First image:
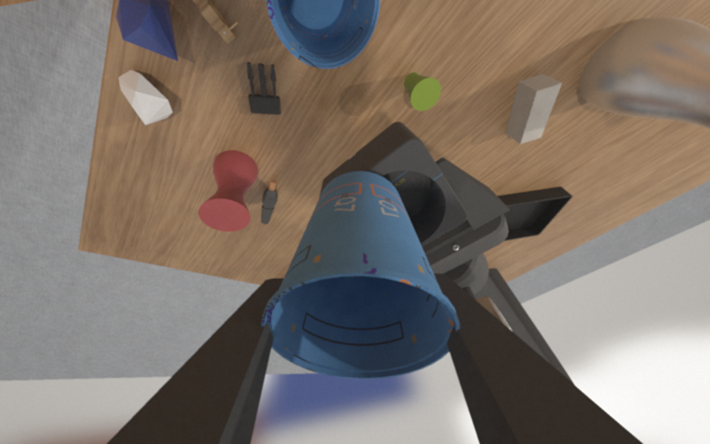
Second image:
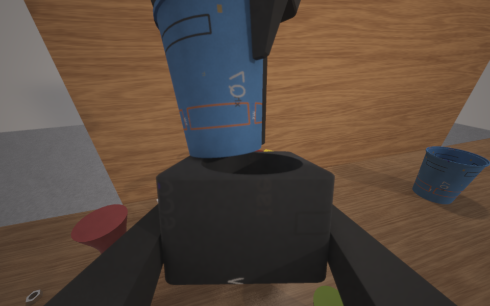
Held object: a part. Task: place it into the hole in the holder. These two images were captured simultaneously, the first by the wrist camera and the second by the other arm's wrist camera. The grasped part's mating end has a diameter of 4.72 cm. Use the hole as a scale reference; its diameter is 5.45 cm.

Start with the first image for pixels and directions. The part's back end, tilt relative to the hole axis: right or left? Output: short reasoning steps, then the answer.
Leading end at (359, 209)
50 mm back along its center line: (359, 277)
If it were straight, that would be at (365, 270)
The difference has a component of 7.9 px left
At about 2.46 px/mm, that's 7.9 / 2.46 = 3.2 mm
Its back end leans asin(3.2 / 50) = 4° that way, so its leading end points right
=> left
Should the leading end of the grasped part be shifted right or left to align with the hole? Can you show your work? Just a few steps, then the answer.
Leading end at (359, 209), hole at (399, 214)
Gap along the axis ≈ 3.6 mm
Pushed straight in, it lands at (359, 206)
Its miss has a component of 37.4 px left
Scale that way ≈ 1.7 px/mm
Offset = 37.4 / 1.7 = 22.0 mm
=> right
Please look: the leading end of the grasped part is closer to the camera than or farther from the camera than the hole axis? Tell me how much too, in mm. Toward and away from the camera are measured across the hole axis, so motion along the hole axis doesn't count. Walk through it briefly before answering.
The first image: leading end at (359, 209), hole at (399, 214)
The second image: leading end at (226, 149), hole at (251, 160)
Let g be the gap along the axis, d the offset away from the first image's camera, and s the offset to the right in the first image
s ≈ -22.0 mm
In the first image it looks -10.3 mm out along the axis: 0.54 g + 0.84 d + 0.12 s = -10.3
In the second image it looks 7.3 mm out along the axis: 0.98 g - 0.19 d - 0.07 s = 7.3
Solving: g = 3.7 mm, d = -11.5 mm
=> 11.5 mm closer
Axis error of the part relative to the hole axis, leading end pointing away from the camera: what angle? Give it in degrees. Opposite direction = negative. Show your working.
If it were straight, the part would be seen about 29° from end-on
It's seen about 33° from end-on
Its back end leans 33 - 29 = 4° farther from the camera, so its leading end points closer to the camera
=> -4
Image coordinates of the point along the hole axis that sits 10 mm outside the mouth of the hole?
(402, 223)
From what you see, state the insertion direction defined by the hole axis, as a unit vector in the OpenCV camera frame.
[-0.01, -0.53, 0.85]
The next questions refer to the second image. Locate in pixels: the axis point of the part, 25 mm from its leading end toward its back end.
(221, 111)
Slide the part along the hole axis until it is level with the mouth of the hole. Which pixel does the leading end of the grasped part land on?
(226, 154)
